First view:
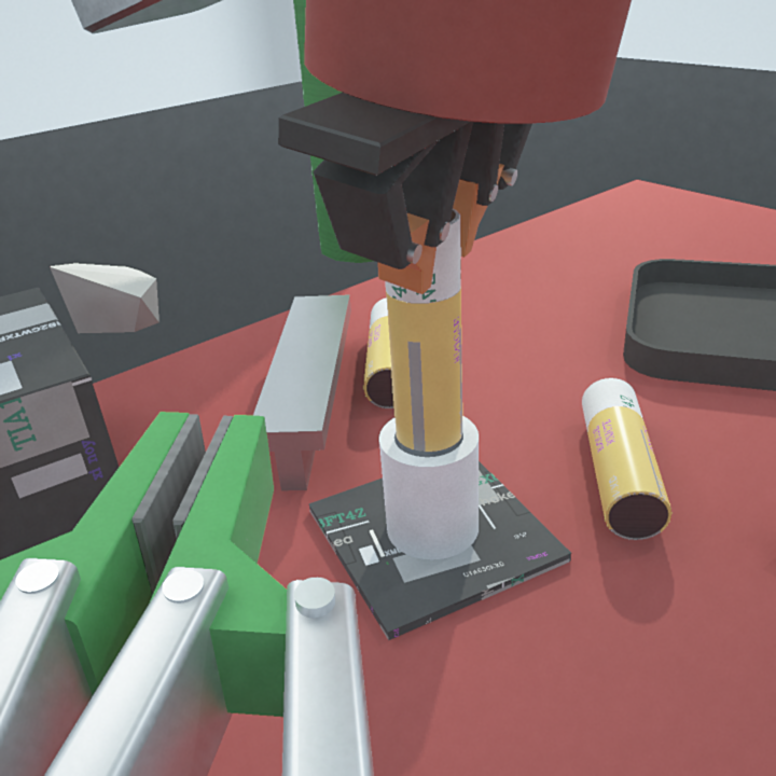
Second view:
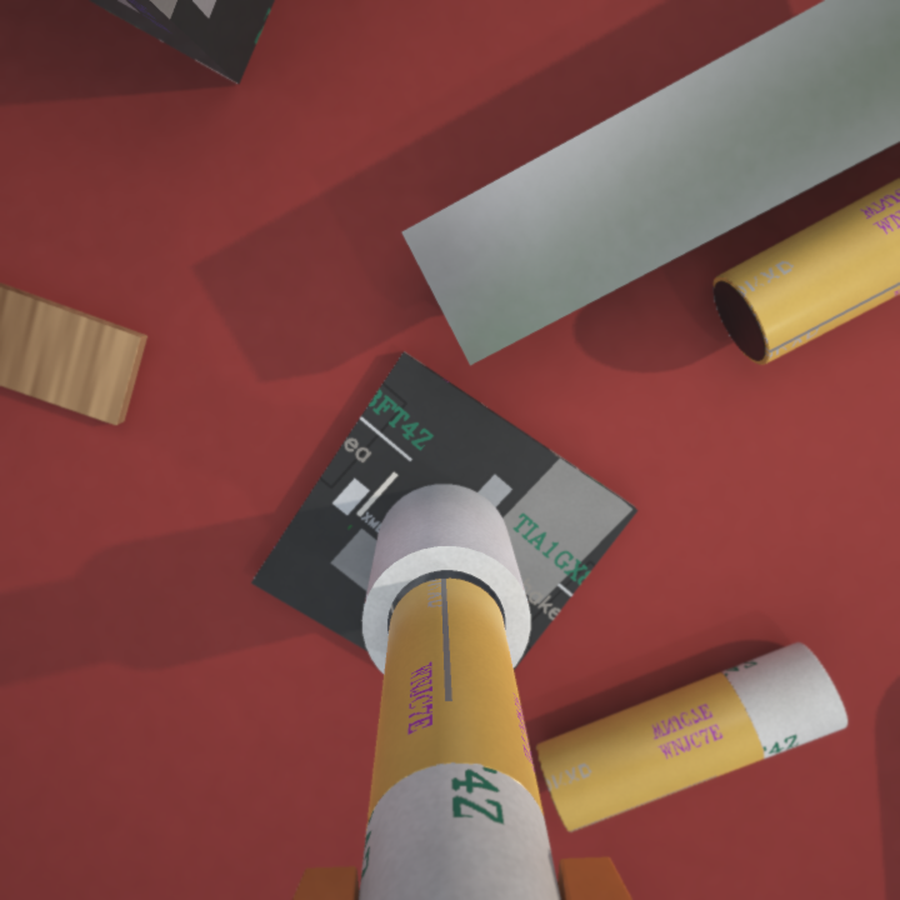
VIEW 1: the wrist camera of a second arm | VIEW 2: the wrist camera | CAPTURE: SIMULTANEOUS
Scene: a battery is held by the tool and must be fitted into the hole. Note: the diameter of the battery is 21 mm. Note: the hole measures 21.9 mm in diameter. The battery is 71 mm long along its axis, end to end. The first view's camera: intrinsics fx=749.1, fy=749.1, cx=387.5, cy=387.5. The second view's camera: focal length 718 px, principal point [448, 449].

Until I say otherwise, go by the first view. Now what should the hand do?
It's lined up and straight, so slide it straight in.
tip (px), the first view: [429, 432]
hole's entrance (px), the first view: [428, 436]
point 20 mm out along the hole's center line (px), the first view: [426, 382]
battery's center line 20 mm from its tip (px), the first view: [427, 377]
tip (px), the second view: [446, 630]
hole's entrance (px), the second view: [446, 624]
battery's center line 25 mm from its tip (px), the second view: [450, 712]
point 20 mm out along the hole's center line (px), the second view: [449, 686]
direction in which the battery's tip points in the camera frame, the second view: [-0.02, -0.25, 0.97]
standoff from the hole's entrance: 1.5 mm
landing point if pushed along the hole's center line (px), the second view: [446, 626]
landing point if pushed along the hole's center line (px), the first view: [429, 436]
